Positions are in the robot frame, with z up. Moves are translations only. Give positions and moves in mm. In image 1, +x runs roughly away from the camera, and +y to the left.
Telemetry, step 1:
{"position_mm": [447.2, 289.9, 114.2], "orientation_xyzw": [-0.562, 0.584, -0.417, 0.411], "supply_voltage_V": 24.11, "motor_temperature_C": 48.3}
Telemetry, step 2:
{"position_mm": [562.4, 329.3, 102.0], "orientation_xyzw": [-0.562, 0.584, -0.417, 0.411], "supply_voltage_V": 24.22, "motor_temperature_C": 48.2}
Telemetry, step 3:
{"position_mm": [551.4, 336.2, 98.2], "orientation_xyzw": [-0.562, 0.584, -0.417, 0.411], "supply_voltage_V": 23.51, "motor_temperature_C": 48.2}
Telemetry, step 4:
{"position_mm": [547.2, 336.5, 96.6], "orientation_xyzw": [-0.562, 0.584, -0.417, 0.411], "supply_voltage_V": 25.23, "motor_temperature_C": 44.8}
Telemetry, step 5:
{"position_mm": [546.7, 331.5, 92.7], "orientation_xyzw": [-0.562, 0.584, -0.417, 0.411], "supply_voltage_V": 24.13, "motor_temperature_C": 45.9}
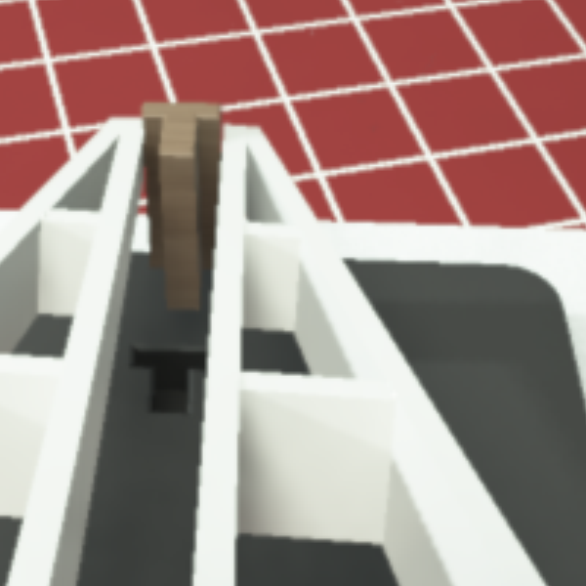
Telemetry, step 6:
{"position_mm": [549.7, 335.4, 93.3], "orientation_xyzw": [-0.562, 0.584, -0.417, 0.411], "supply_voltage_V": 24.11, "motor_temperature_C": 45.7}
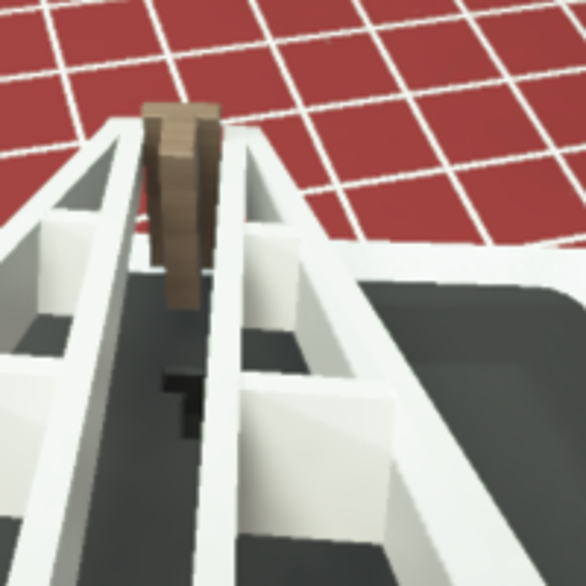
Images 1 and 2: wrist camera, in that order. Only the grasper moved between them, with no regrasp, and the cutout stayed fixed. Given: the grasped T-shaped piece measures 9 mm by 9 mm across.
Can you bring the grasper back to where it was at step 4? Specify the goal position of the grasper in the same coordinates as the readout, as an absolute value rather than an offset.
[547.2, 336.5, 96.6]
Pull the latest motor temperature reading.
45.7 C
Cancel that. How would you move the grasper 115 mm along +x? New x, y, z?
[664.7, 335.4, 93.3]
